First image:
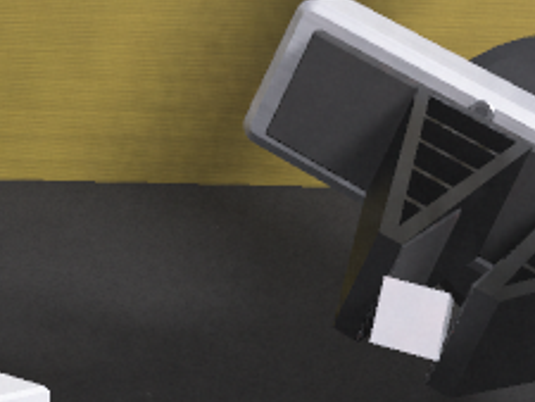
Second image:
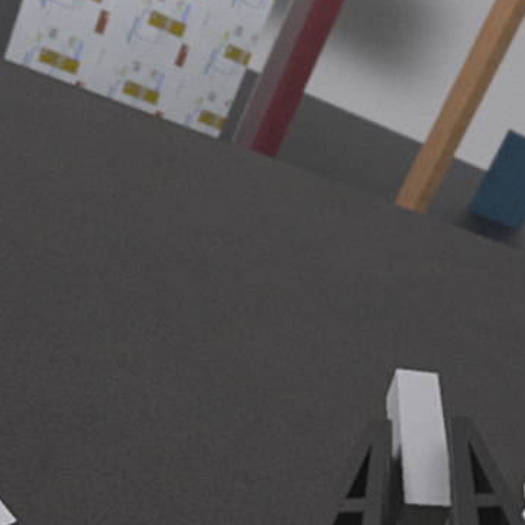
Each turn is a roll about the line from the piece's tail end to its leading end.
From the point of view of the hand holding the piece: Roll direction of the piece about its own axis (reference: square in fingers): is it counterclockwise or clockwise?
clockwise
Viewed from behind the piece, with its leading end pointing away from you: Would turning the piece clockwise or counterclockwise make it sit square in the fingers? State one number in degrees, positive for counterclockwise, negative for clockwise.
16
